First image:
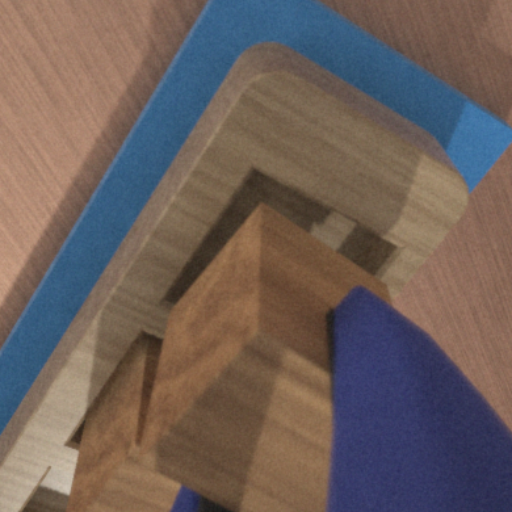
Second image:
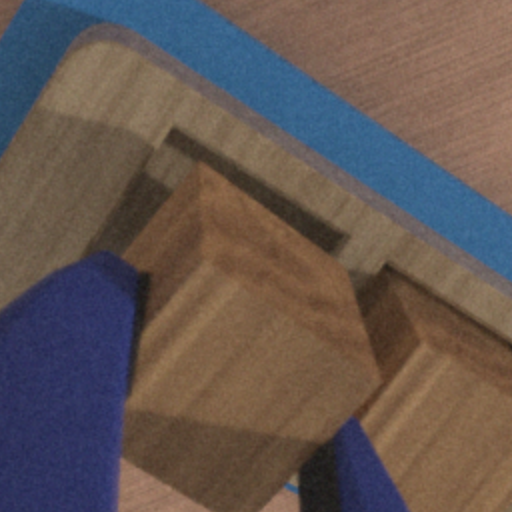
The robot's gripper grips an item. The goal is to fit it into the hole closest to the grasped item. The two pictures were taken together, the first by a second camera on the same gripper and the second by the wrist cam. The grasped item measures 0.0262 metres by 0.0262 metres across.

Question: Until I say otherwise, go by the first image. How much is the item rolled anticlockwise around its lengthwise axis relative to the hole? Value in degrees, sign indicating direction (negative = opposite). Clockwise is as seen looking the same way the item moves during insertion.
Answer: -4
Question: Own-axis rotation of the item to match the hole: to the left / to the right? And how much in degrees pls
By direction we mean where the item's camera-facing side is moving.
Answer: 4° left
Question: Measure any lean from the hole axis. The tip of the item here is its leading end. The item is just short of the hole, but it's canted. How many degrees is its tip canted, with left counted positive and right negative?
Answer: -4°
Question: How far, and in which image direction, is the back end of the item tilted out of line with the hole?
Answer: 4° to the left
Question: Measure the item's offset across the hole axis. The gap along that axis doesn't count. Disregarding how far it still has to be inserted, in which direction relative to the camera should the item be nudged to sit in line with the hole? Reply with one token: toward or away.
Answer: toward
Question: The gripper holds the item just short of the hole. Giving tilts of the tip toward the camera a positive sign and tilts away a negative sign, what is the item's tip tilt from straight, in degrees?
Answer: -2°
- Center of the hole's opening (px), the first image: [281, 275]
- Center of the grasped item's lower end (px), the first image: [277, 297]
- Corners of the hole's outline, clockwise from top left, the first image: [254, 170], [399, 248], [305, 366], [164, 302]
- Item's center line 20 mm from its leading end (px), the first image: [278, 377]
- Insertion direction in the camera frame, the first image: [-0.09, -0.43, 0.90]
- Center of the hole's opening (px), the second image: [204, 266]
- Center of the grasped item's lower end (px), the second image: [217, 282]
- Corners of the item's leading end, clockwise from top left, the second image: [199, 159], [345, 266], [232, 393], [86, 298]
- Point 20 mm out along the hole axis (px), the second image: [209, 319]
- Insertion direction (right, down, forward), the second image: [-0.13, -0.38, 0.92]
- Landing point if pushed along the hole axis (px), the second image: [215, 273]
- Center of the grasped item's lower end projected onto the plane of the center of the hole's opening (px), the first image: [276, 284]
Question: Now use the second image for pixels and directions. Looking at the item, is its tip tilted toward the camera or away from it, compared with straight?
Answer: toward
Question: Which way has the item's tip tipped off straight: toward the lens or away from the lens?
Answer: Toward the lens, by 4°.
